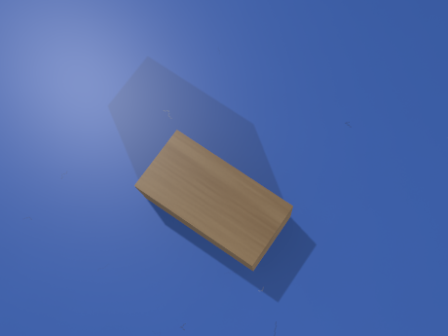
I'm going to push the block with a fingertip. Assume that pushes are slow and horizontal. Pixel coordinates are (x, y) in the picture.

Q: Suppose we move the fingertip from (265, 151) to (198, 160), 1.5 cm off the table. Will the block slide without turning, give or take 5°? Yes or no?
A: No
